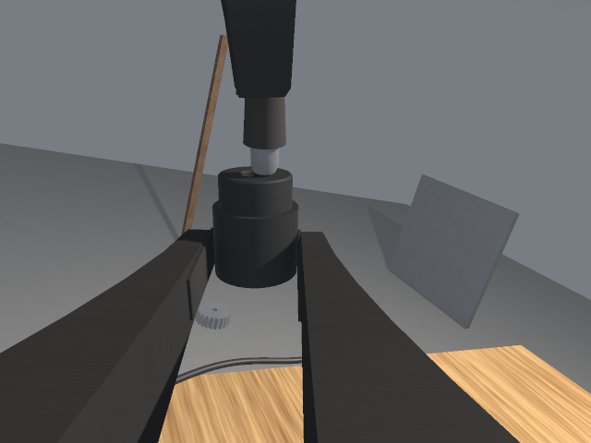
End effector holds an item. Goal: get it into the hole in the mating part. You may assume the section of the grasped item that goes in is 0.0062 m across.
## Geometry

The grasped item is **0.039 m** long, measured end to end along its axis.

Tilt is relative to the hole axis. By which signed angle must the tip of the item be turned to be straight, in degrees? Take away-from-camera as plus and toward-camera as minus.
-10°
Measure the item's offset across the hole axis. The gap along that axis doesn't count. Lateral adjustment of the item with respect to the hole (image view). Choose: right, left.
Left
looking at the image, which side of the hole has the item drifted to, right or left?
right
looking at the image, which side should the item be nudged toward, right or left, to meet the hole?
left
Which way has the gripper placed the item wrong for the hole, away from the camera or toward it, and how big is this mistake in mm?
Toward the camera, 1.8 mm.
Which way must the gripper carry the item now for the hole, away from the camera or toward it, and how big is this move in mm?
Away from the camera, 1.8 mm.
